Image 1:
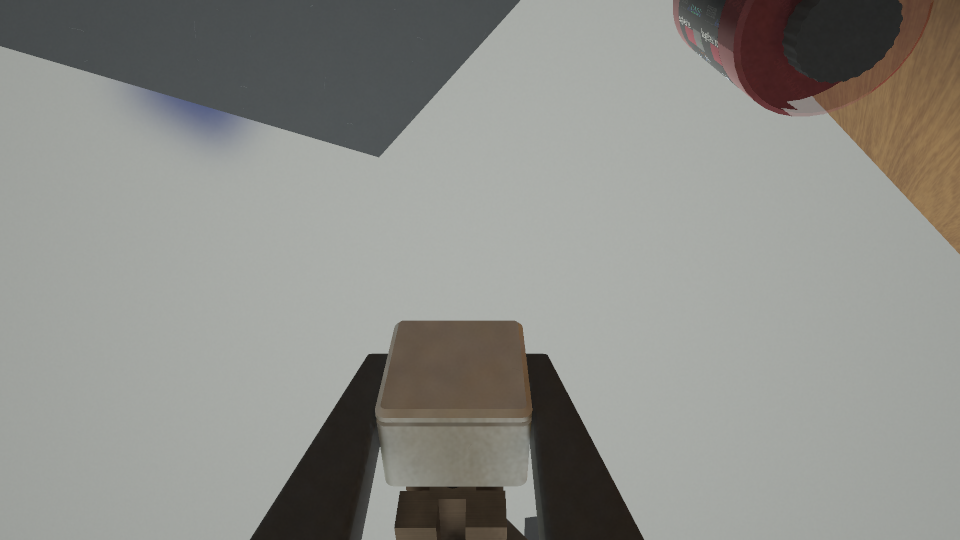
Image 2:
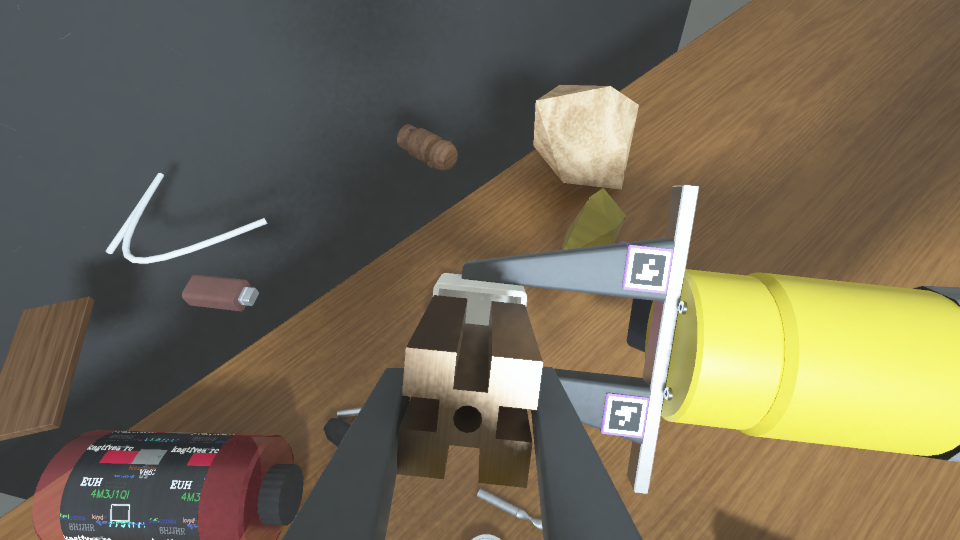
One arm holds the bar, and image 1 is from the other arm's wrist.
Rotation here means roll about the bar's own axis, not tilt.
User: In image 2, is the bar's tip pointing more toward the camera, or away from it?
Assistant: Away
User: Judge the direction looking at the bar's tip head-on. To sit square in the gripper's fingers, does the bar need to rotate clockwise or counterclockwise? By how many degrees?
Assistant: Clockwise, 7 degrees
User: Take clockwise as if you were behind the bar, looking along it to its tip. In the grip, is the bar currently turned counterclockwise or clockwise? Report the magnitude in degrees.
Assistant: Clockwise, 7 degrees
